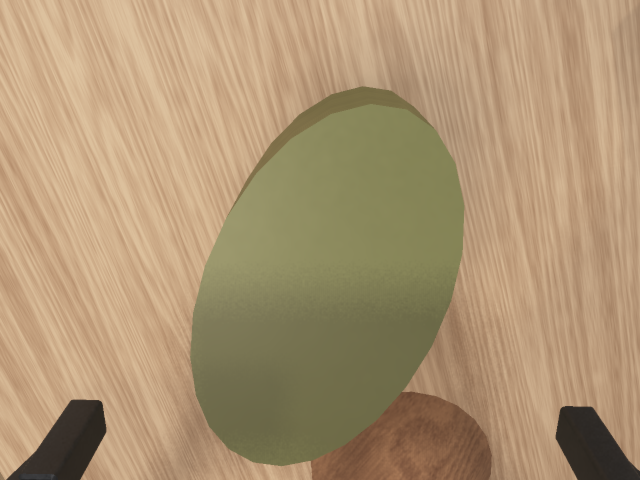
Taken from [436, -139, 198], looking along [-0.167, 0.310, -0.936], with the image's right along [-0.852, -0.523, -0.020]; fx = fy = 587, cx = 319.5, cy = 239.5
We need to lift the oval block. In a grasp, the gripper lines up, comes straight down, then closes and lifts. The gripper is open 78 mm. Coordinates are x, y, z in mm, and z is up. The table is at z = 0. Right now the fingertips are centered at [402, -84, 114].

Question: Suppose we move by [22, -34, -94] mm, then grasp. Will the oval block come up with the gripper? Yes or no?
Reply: No
